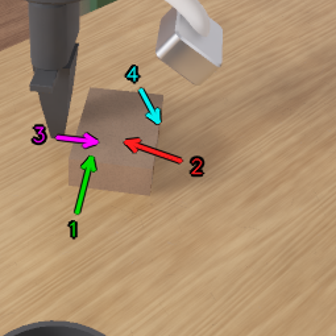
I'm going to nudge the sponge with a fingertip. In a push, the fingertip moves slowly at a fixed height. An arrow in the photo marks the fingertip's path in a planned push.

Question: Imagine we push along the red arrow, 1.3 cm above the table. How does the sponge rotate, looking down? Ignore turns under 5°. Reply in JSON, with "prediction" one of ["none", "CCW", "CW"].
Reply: {"prediction": "none"}
